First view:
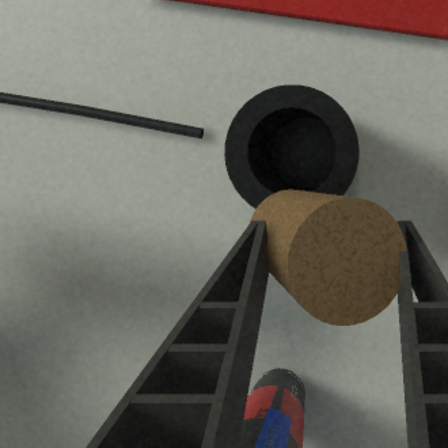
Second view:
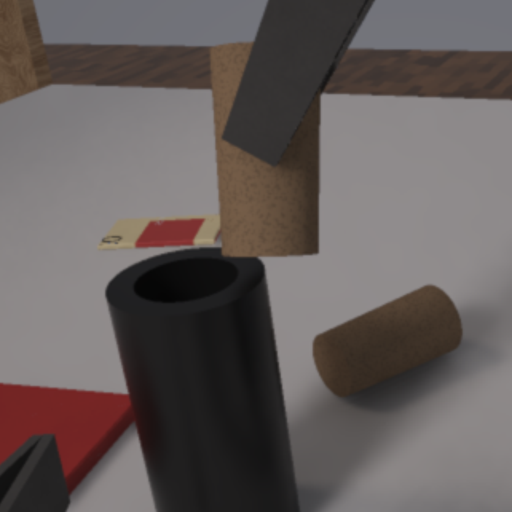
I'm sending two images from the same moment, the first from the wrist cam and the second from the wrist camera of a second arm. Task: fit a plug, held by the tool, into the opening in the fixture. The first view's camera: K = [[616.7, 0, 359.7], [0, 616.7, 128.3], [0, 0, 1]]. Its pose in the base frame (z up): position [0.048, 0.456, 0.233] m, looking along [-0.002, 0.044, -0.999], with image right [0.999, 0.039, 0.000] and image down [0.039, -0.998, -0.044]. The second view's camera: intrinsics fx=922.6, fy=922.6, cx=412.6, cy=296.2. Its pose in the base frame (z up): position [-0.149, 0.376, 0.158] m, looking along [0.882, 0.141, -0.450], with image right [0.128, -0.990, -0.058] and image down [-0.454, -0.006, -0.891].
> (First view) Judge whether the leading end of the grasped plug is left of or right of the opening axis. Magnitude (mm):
0.3 mm right

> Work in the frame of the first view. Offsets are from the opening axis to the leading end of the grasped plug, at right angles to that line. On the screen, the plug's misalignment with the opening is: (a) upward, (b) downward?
(b) downward

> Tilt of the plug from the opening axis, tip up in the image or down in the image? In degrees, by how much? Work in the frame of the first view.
1° up

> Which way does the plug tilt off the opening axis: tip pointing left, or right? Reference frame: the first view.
Left

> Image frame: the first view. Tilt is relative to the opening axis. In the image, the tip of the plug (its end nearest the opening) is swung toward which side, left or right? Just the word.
left
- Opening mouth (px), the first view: (291, 151)
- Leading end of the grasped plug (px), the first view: (289, 231)
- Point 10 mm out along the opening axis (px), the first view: (287, 151)
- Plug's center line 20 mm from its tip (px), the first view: (312, 242)
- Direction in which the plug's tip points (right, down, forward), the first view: [-0.36, 0.03, 0.93]
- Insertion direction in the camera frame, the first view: [0.00, 0.04, 1.00]
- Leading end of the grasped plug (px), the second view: (270, 254)
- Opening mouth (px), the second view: (186, 279)
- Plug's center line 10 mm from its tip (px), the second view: (269, 208)
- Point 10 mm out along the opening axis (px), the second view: (178, 238)
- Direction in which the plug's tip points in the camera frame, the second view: [0.01, 0.99, 0.10]
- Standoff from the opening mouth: 5.7 mm
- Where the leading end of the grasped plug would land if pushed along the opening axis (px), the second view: (274, 277)
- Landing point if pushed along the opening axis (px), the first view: (292, 228)
